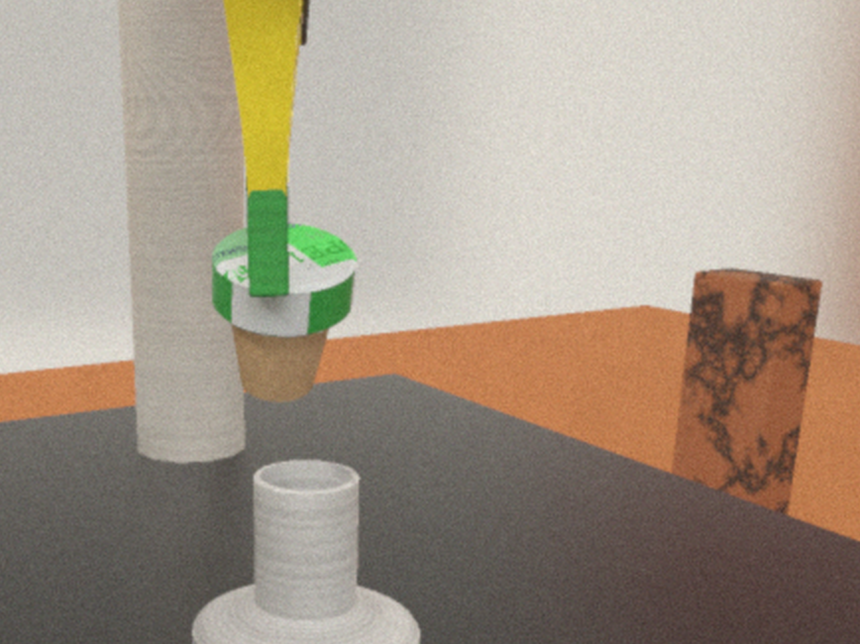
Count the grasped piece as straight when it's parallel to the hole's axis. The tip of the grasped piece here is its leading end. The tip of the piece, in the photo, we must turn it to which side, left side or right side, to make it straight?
right
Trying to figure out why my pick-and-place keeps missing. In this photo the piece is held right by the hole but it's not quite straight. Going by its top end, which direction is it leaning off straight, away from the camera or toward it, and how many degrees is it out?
Toward the camera, 21°
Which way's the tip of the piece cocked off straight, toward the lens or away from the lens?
Away
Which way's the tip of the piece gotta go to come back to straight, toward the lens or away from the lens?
Toward
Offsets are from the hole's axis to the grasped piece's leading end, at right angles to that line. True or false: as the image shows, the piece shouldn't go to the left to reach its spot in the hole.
True
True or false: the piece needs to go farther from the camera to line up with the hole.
True
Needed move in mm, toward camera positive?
-5 mm
